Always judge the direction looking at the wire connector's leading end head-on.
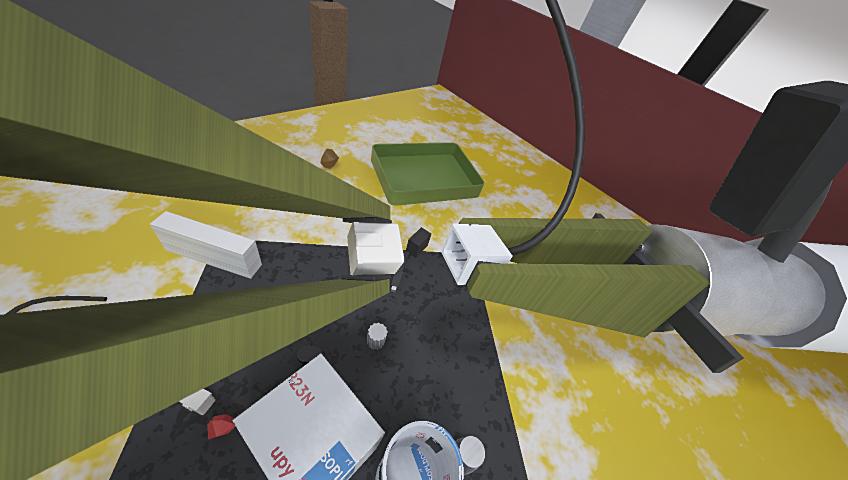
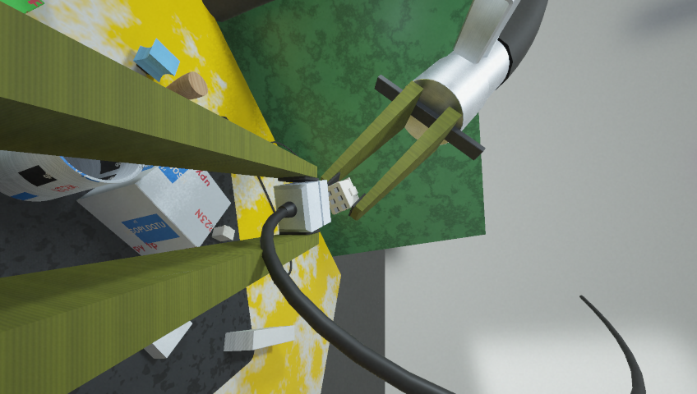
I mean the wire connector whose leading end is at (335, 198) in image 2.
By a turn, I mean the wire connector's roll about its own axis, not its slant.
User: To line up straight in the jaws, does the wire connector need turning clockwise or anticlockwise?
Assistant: anticlockwise
